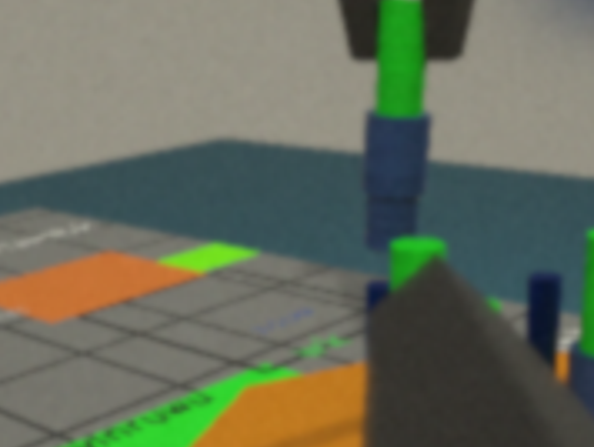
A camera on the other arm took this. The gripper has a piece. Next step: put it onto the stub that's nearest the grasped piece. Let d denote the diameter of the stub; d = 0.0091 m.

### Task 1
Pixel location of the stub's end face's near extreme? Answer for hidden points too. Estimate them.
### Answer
(382, 289)

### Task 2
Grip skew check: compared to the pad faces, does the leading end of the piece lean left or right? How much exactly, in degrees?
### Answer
Left, 4°

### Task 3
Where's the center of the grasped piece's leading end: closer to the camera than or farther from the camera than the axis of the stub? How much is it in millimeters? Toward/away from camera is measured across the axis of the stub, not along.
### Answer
Unclear from this view: somewhere between 13.0 mm closer and 0.0 mm. I'd look again from closer, or from another side.

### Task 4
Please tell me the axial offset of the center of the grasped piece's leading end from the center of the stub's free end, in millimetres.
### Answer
11.9 mm

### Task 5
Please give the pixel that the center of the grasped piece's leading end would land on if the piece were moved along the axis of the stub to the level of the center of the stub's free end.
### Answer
(389, 289)

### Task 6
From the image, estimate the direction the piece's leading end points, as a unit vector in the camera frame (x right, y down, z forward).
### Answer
[-0.01, 0.93, 0.37]

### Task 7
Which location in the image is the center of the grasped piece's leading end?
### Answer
(389, 246)

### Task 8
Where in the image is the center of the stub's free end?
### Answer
(382, 284)

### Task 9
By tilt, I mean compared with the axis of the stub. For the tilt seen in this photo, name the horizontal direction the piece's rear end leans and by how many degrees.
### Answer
Right, 3°

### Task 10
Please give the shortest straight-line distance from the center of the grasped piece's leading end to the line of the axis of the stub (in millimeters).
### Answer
5.4 mm
